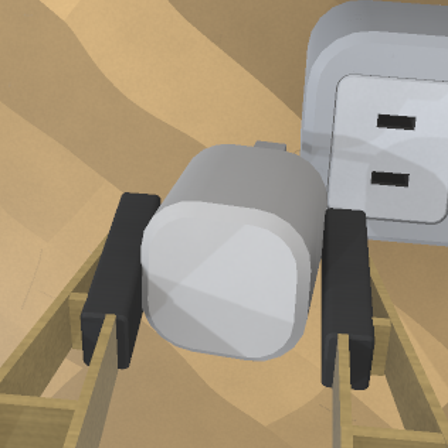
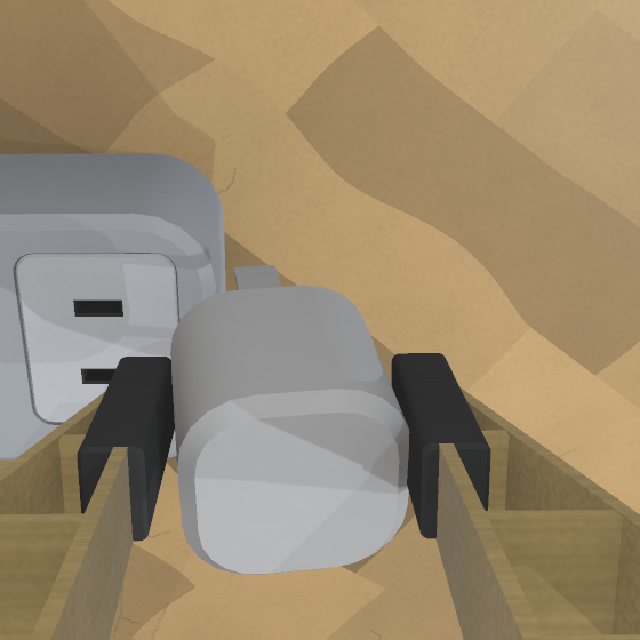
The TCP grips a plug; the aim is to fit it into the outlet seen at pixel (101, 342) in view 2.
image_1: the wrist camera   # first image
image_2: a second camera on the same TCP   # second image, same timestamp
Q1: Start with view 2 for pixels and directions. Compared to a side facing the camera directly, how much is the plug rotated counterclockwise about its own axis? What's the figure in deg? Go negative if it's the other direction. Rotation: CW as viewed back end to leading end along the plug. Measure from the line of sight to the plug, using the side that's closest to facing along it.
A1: -10
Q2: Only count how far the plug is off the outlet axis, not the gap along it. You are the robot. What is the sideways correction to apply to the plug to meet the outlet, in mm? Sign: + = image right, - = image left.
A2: -23.0 mm
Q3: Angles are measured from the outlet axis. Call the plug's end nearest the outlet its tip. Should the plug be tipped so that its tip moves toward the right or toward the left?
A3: Its tip should move toward the right.
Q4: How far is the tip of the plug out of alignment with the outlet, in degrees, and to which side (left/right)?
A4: 7 degrees, left
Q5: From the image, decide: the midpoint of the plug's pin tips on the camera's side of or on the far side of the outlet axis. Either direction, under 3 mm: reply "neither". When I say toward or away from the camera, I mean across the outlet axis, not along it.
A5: camera's side
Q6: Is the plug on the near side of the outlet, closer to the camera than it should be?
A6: Yes
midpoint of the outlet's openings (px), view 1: (393, 150)
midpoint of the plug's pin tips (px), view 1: (269, 173)
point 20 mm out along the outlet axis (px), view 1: (403, 193)
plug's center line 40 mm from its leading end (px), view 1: (229, 267)
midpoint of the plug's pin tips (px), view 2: (255, 305)
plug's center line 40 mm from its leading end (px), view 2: (290, 461)
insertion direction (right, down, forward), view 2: [0.02, -0.46, 0.89]
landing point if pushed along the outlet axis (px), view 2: (255, 303)
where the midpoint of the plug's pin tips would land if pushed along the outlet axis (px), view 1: (270, 172)
